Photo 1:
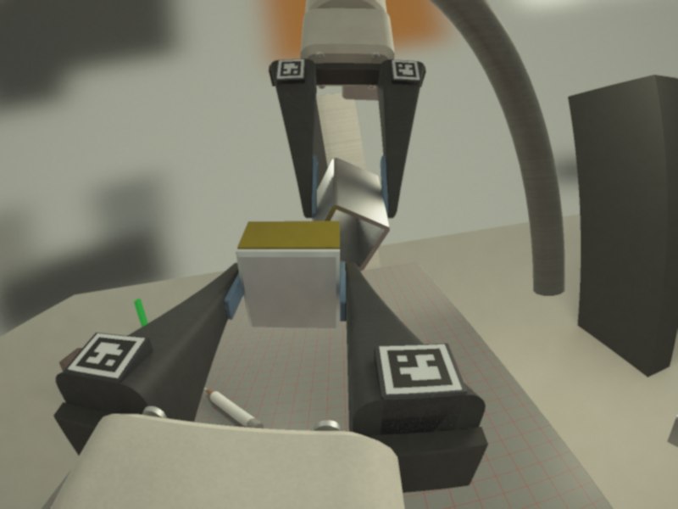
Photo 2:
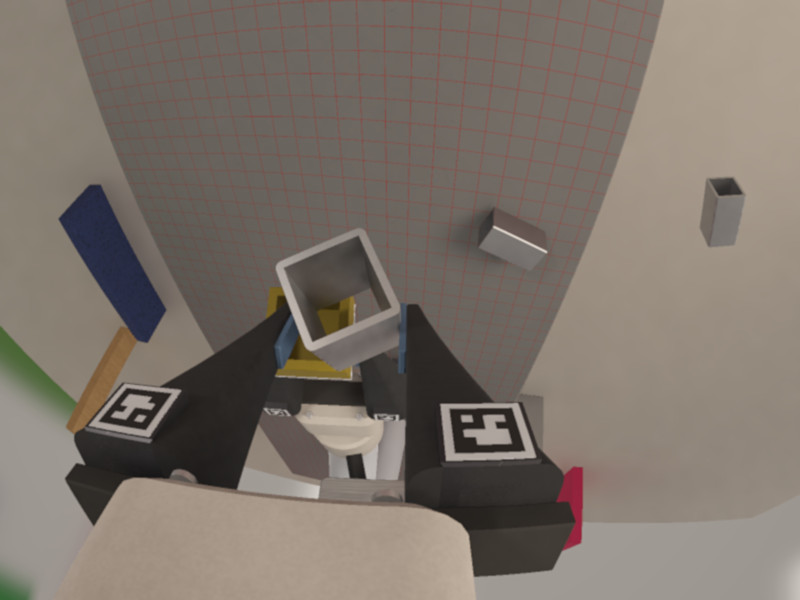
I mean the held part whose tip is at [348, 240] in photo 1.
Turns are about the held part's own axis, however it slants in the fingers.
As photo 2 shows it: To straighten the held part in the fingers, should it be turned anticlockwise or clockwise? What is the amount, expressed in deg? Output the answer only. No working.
25.4° clockwise
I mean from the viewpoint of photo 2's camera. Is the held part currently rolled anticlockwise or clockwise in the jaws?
Anticlockwise
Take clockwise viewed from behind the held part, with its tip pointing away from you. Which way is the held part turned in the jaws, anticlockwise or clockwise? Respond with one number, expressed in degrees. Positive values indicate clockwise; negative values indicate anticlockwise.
-25.4
